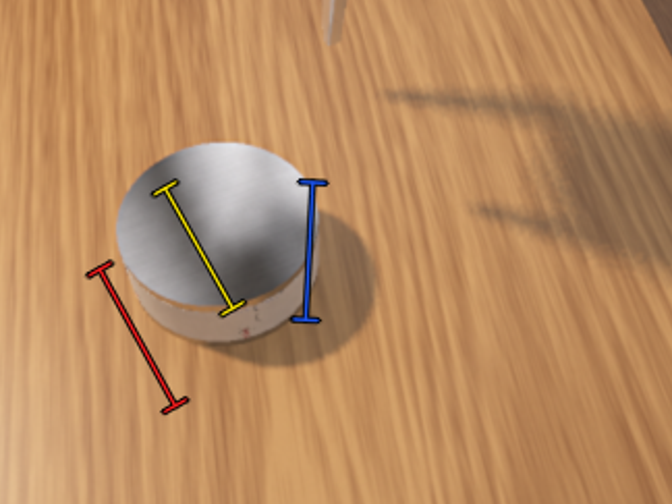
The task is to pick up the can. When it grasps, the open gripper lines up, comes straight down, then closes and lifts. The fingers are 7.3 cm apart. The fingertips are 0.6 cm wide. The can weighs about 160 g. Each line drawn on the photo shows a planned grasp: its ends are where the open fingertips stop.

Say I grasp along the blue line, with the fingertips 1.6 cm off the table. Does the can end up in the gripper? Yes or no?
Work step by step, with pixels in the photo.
Open fingertips: [305, 319] and [312, 182]
Way in: clear.
The fingers overlap it by 1.9 cm from their tips.
They only catch its edge, so the first finger pushes it aside.
Answer: No
